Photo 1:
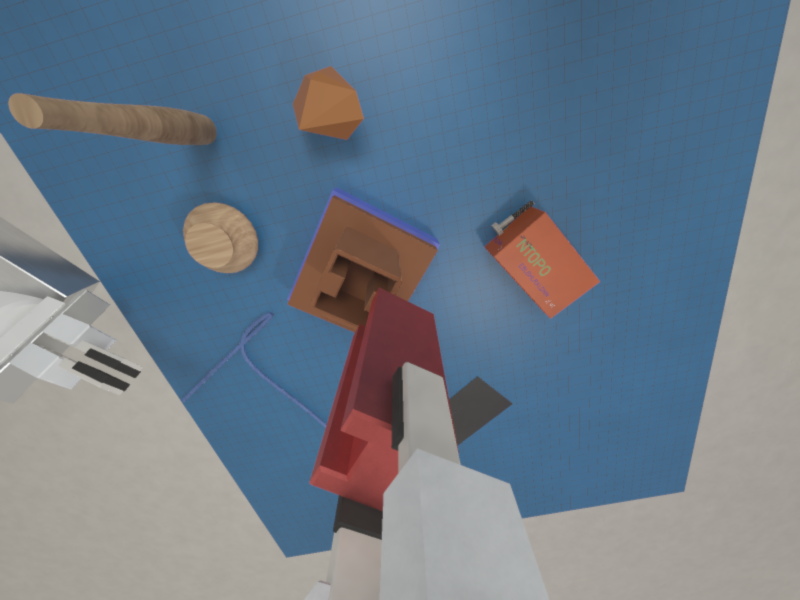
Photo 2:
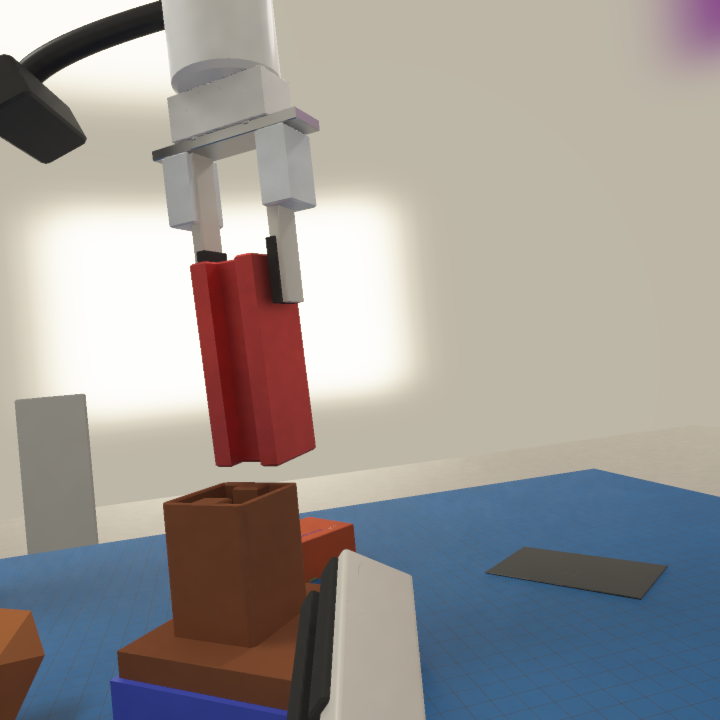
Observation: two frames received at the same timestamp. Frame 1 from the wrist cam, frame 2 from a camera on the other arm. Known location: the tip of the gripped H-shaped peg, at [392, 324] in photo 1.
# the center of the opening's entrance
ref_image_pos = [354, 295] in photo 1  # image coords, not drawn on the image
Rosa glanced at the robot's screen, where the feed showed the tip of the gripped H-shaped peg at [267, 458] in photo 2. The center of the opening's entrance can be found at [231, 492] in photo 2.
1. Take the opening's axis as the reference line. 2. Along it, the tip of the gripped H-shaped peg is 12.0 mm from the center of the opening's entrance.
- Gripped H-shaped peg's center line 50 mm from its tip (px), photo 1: [389, 370]
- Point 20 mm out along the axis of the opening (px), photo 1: [351, 308]
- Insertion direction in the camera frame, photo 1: [-0.02, -0.41, 0.91]
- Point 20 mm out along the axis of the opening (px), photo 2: [228, 452]
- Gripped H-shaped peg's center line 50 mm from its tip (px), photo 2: [255, 367]
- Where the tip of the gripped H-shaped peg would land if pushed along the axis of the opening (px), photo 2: [269, 480]
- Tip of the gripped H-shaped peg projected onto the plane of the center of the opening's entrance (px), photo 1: [392, 315]

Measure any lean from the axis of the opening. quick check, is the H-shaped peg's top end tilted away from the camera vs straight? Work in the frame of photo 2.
no

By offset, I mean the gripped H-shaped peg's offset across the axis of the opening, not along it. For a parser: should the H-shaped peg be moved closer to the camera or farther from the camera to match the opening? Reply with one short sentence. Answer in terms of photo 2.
It should be moved closer to the camera.

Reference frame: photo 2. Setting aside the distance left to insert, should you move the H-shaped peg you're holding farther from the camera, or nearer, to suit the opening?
Nearer

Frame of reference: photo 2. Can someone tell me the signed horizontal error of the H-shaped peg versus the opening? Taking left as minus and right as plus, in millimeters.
+19.8 mm

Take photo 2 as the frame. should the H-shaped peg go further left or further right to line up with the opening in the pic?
further left

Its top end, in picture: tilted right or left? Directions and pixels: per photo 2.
left

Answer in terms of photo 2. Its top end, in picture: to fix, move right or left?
right

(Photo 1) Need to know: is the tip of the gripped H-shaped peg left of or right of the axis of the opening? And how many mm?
Right, 26.9 mm
